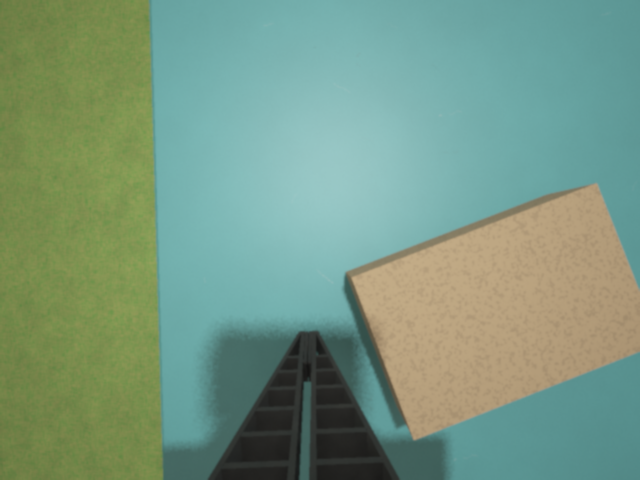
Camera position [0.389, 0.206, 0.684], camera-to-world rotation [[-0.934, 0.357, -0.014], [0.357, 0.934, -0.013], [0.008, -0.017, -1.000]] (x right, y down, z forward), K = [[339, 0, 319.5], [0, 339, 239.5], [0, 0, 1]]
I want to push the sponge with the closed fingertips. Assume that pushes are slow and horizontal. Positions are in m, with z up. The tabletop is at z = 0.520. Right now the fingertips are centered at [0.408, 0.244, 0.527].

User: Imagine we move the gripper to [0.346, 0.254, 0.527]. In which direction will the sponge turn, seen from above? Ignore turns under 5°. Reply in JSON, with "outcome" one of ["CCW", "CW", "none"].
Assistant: {"outcome": "none"}
